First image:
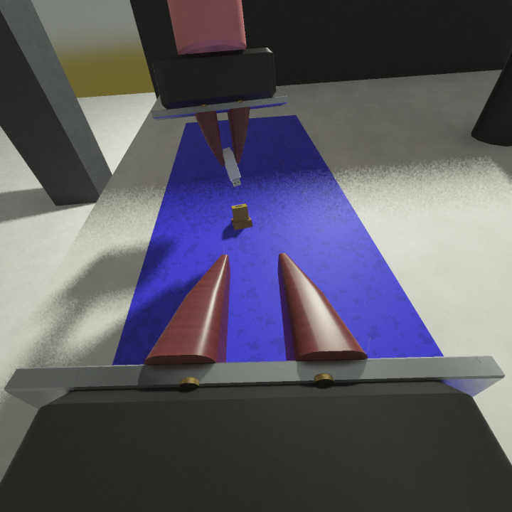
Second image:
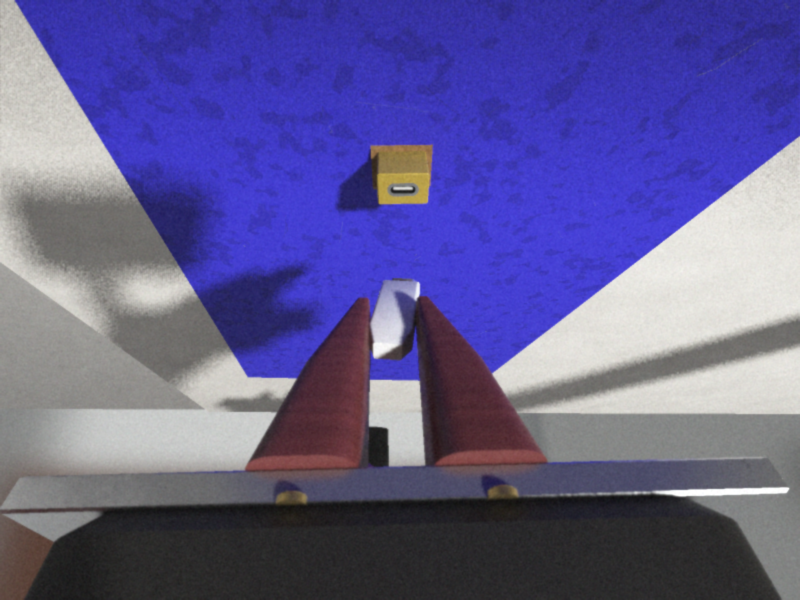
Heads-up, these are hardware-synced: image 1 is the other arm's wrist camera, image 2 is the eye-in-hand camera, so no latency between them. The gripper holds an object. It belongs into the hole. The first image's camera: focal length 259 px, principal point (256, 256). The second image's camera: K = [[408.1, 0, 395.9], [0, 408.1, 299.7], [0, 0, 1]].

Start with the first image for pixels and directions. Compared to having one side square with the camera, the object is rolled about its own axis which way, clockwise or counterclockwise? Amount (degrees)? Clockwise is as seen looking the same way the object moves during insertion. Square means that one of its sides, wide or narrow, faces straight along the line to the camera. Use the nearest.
Can't tell exactly from this view: somewhere between 45 degrees clockwise and 15 degrees counterclockwise. A closer look or another angle would help.
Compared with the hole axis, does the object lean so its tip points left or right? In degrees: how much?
10 degrees right
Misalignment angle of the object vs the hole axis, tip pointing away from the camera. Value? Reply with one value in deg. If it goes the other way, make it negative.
-16
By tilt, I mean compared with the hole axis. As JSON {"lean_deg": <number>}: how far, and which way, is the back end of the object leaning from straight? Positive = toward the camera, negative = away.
{"lean_deg": -16}
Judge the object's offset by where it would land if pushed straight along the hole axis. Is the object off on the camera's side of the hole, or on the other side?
the camera's side
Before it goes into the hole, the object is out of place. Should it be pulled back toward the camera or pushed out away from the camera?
Pushed out
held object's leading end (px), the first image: (237, 186)
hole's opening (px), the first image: (239, 206)
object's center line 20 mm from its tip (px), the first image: (231, 167)
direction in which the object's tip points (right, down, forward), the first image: [0.30, 0.93, 0.21]
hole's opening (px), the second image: (403, 189)
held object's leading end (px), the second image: (403, 281)
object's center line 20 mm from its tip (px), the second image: (396, 312)
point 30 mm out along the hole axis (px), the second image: (406, 244)
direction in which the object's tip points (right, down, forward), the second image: [0.11, -0.49, 0.87]
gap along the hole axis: 27.0 mm
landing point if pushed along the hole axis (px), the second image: (400, 232)
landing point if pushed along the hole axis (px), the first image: (241, 210)
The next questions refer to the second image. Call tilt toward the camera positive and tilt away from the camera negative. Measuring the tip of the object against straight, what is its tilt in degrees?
-17°
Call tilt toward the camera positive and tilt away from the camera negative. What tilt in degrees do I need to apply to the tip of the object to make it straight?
+17°
